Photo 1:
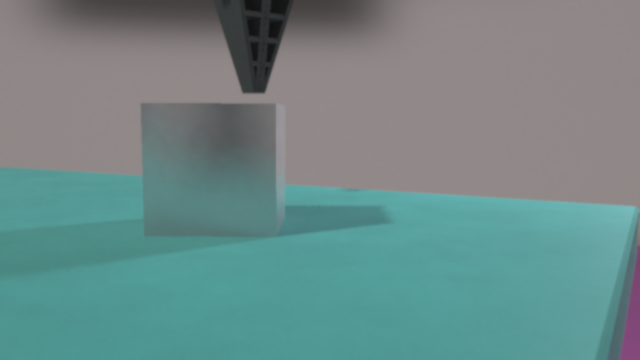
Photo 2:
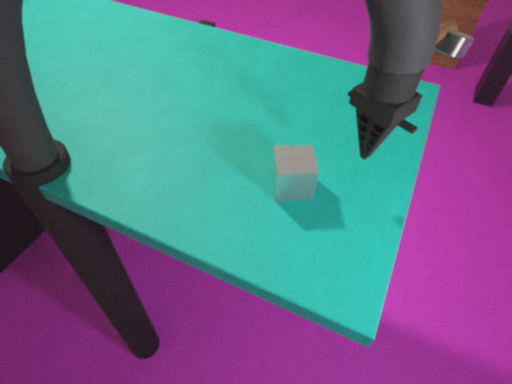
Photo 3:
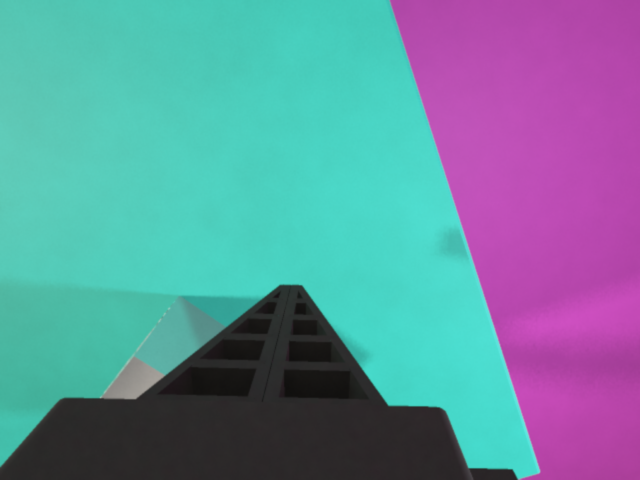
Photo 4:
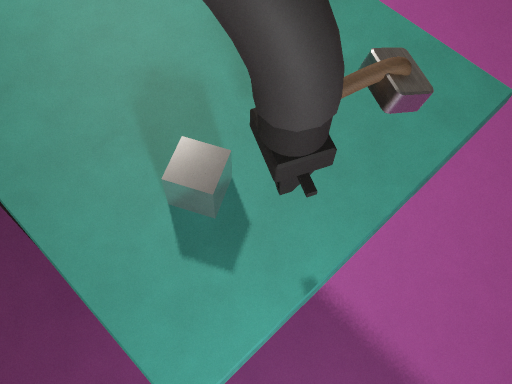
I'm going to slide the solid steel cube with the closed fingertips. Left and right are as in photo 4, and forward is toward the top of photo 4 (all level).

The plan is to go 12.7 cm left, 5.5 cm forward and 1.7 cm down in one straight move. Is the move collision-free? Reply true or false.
false
